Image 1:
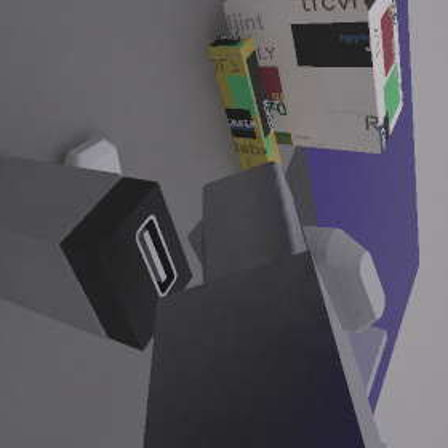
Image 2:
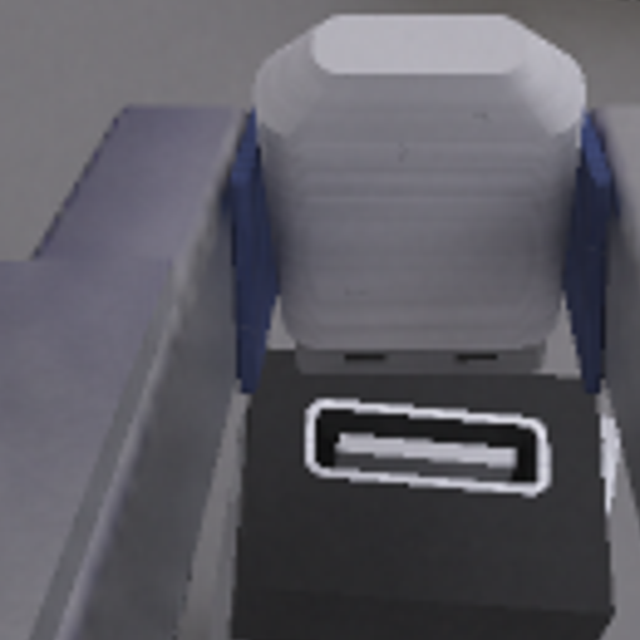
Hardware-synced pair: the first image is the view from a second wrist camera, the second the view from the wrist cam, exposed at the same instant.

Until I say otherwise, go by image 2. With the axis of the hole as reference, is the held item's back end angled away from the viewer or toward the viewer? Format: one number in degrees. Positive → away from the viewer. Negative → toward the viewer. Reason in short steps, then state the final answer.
Tip at (420, 343)
30 mm back along its center line: (420, 174)
If it were straight, that would be at (473, 168)
The difference has a component of 18.1 px toward the viewer
At about 7.9 px/mm, that's 18.1 / 7.9 = 2.3 mm
Its back end leans asin(2.3 / 30) = 4° that way, so its tip points away from the viewer
=> -4
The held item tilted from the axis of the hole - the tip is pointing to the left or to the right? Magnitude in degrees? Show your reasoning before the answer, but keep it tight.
Tip at (420, 343)
30 mm back along its center line: (420, 174)
If it were straight, that would be at (473, 168)
The difference has a component of 48.5 px to the left
At about 10.51 px/mm, that's 48.5 / 10.51 = 4.6 mm
Its back end leans asin(4.6 / 30) = 9° that way, so its tip points to the right
=> 9 degrees right
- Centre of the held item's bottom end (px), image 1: (211, 261)
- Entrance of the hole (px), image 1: (157, 257)
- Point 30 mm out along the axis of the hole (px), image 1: (240, 278)
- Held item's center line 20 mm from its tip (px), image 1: (270, 270)
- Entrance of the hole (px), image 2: (428, 446)
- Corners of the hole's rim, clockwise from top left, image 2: (316, 406), (537, 426), (540, 486), (313, 467)
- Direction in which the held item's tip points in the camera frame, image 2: [-0.01, 0.61, 0.80]
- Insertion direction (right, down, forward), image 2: [-0.18, 0.62, 0.76]
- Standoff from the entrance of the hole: 21.5 mm
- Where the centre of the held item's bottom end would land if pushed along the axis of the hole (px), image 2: (390, 444)
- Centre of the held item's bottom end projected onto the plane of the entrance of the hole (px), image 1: (152, 247)
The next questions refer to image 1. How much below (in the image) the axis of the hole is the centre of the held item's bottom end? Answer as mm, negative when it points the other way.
-2.6
